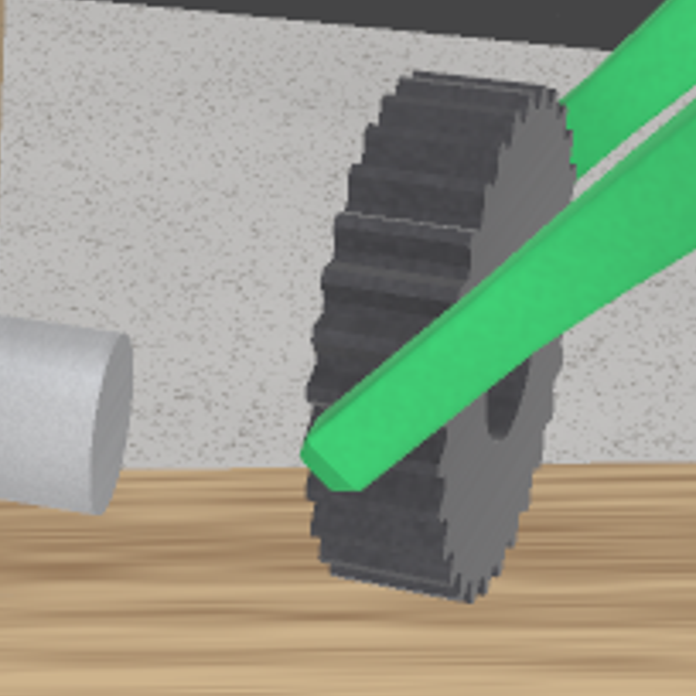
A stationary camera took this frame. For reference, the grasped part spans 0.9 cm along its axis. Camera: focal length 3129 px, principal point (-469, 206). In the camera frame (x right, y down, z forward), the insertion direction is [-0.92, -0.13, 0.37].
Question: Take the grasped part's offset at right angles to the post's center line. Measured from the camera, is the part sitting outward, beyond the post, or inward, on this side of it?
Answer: Outward

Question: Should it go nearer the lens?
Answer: Yes

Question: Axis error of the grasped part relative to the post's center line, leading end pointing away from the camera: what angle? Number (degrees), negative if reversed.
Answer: 8

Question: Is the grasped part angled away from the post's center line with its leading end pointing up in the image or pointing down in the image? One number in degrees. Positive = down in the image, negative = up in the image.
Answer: -1

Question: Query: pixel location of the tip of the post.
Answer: (112, 424)

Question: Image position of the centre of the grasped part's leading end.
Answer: (383, 325)

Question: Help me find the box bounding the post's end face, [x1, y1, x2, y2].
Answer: [89, 332, 133, 515]

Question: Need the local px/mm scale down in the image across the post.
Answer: 13.7

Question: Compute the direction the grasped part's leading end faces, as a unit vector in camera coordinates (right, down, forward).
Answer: [-0.86, -0.14, 0.49]

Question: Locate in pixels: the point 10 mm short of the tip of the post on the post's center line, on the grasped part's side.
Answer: (250, 445)

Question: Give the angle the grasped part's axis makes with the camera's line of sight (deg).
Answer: 76°

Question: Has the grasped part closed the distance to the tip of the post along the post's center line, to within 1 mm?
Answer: no

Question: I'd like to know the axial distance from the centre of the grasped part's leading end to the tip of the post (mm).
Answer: 17 mm

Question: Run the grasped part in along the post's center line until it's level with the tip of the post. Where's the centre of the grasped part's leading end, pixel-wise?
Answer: (154, 293)

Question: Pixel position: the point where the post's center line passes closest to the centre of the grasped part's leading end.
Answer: (349, 460)
